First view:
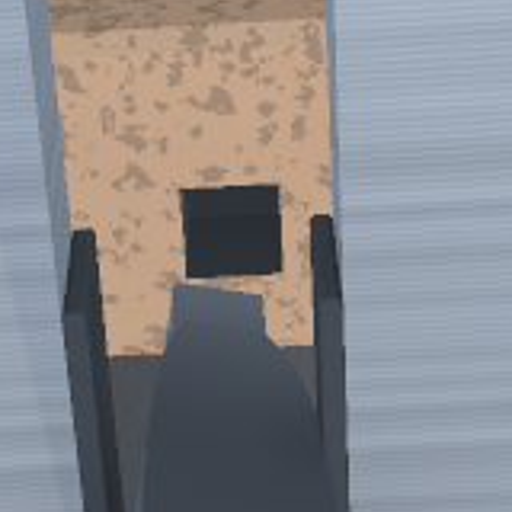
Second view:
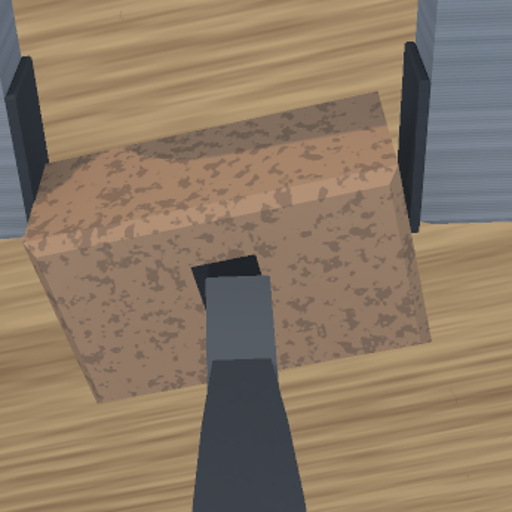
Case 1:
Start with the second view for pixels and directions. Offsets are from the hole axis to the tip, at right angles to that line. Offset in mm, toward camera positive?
4.6 mm
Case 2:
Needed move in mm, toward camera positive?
-4.6 mm
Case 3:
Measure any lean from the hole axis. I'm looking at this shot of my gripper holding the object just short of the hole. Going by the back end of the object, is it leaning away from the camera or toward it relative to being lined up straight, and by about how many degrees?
Away from the camera, 7°
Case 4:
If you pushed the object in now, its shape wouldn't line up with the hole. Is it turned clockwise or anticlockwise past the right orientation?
It's turned clockwise past it.
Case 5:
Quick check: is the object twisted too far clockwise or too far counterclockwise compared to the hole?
clockwise
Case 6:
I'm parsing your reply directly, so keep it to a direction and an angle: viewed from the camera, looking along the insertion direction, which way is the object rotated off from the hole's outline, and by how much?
clockwise 12°
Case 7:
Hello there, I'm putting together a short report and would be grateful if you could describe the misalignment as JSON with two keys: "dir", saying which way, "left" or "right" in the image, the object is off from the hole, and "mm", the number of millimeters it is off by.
{"dir": "right", "mm": 0.8}
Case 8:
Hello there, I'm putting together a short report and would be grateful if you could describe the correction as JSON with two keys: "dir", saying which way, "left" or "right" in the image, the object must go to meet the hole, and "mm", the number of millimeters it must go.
{"dir": "left", "mm": 0.8}
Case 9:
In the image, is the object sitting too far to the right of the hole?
Yes
